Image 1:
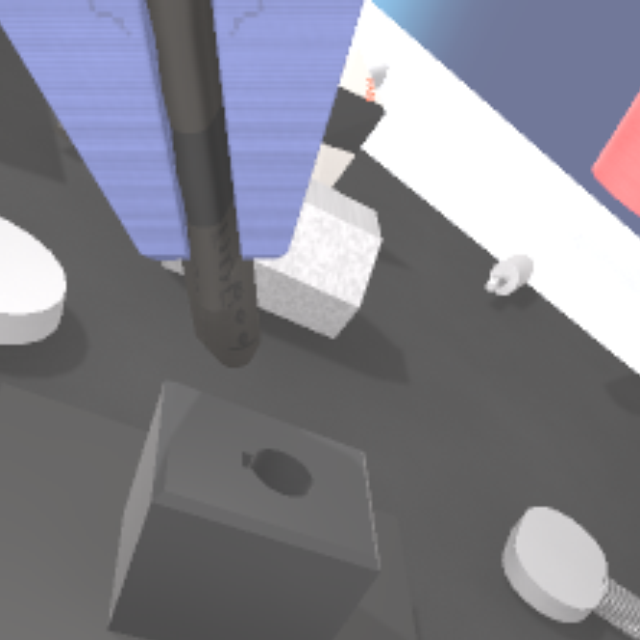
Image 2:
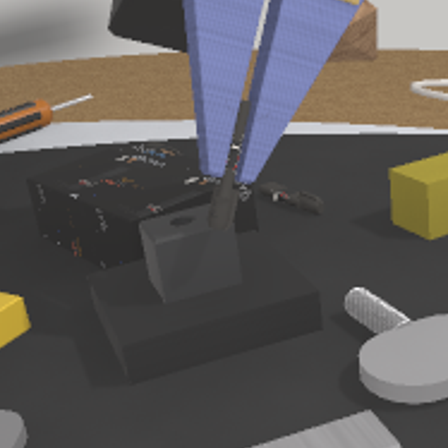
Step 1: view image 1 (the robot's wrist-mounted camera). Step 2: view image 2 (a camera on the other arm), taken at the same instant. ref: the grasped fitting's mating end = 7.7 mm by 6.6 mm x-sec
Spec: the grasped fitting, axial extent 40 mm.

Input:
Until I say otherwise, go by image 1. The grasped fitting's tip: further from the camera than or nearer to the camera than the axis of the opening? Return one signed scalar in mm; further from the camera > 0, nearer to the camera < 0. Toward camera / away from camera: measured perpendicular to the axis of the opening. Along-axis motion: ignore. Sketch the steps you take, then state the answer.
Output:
Image 1: tip at [235, 354], opening at [282, 472]
Image 2: tip at [216, 228], opening at [181, 221]
Let g be the gap along the axis, d the offset away from image 1's camera, and s the offset to the right in image 1
s ≈ -10.3 mm
In image 1 it looks 9.4 mm out along the axis: 0.83 g + 0.56 d + 0.04 s = 9.4
In image 2 it looks -4.1 mm out along the axis: 0.93 g - 0.36 d + 0.01 s = -4.1
Solving: g = 1.6 mm, d = 15.2 mm
Answer: 15.2

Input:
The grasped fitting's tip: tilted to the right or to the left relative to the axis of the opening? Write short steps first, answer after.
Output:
Tip at [235, 354]
30 mm back along its center line: [195, 64]
If it were straight, that would be at [343, 68]
The difference has a component of 133.7 px to the left
At about 12.22 px/mm, that's 133.7 / 12.22 = 10.9 mm
Its tail end leans asin(10.9 / 30) = 21° that way, so its tip points to the right
Answer: right

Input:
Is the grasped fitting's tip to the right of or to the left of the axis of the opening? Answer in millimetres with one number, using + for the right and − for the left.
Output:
-10.3

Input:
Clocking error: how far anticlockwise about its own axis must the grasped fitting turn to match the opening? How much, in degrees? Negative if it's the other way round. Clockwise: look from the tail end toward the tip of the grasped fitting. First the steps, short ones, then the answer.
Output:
Across its tip, its midline runs from [215, 350] to [254, 358]
Matched to the opening, that would run from [214, 354] to [255, 354]
So it's rolled about 16° clockwise
Answer: 16

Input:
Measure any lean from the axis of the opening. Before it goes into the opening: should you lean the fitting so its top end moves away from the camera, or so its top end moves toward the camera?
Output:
away

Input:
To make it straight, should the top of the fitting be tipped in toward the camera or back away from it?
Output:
It should be tipped 19 degrees back away from the camera.

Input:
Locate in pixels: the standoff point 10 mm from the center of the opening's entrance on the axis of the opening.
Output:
[319, 398]

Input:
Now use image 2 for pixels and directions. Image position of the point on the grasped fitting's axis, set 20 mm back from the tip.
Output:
[230, 164]

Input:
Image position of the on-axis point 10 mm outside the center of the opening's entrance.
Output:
[176, 192]

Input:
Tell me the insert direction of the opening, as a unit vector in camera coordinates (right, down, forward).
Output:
[0.14, 0.79, 0.59]

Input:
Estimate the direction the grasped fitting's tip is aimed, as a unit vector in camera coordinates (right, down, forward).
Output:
[-0.21, 0.93, 0.29]

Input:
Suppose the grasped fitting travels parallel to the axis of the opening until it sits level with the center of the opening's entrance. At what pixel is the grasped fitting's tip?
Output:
[217, 233]

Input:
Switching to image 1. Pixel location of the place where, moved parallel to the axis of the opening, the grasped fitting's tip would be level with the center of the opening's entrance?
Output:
[231, 365]

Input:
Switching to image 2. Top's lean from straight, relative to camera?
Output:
19° away from the camera.

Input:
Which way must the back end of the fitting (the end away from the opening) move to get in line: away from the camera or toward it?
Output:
Toward it

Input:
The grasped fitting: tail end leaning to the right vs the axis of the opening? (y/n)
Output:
yes
